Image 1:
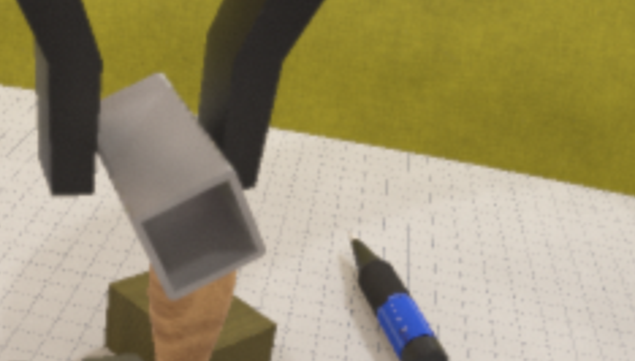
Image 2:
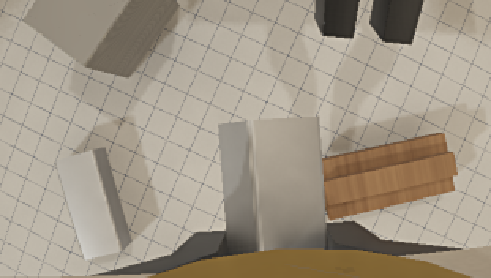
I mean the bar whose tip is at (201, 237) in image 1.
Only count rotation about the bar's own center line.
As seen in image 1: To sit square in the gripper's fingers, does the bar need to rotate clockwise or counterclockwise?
clockwise

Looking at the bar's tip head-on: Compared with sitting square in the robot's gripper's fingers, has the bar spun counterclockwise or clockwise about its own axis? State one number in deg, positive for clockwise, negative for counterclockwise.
-28
